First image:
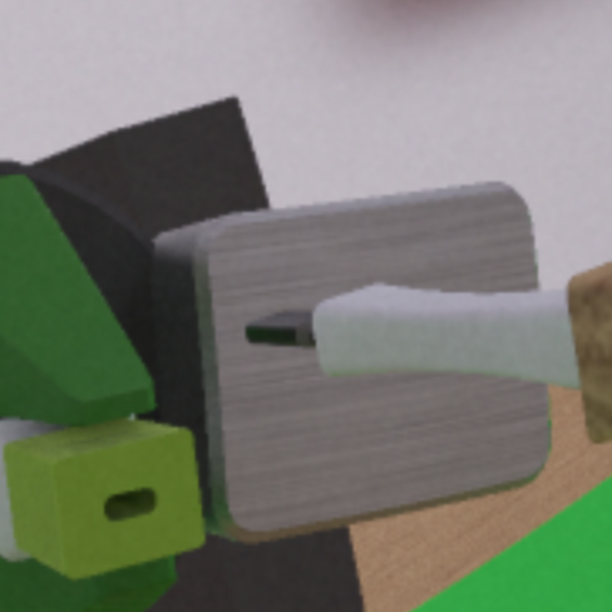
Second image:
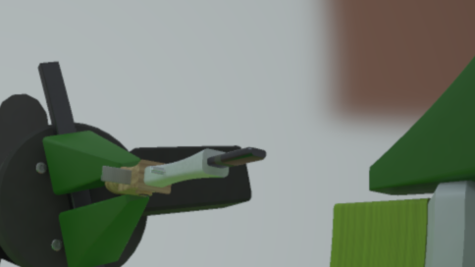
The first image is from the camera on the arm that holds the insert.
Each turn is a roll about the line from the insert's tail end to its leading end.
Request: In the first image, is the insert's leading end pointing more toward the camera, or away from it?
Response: away
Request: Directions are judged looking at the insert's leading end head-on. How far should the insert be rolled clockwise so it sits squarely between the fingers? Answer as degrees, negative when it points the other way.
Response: -18.5
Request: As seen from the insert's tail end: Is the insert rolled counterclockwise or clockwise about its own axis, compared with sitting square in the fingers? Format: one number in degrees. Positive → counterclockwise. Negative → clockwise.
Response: +18.5
